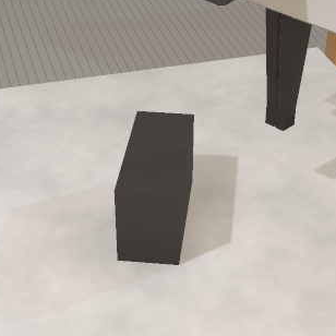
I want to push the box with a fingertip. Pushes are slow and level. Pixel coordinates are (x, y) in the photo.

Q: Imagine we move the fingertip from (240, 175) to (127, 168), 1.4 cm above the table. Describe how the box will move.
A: It slides, and turns counterclockwise by about 50° (seen from above).
